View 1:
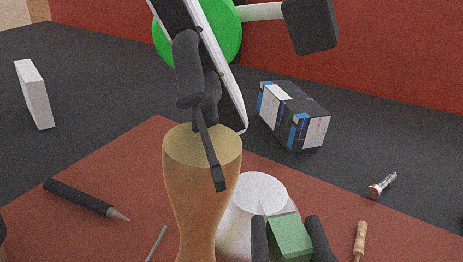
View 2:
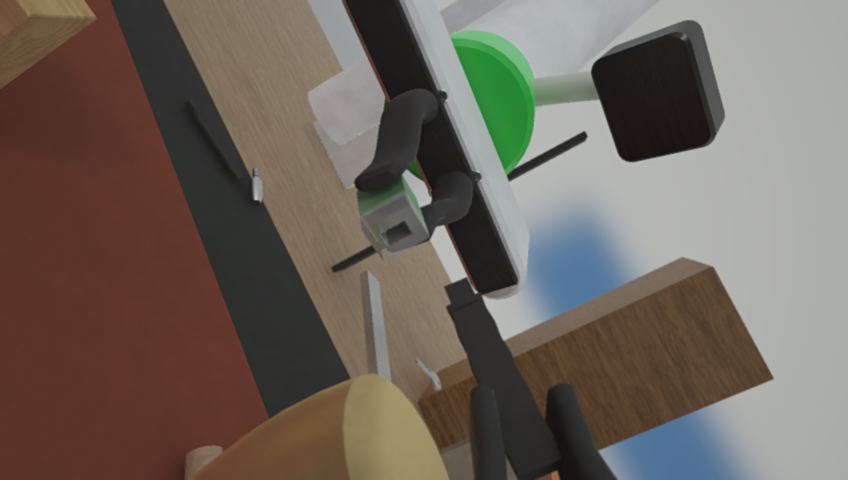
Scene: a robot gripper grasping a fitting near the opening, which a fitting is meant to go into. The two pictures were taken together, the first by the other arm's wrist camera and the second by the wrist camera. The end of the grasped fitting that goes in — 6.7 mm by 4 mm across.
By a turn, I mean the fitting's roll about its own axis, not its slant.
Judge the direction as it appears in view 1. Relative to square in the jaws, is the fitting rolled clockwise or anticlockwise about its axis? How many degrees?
Clockwise, 18.2°
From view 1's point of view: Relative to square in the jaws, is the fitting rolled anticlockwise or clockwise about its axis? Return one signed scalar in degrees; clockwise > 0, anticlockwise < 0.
18.2
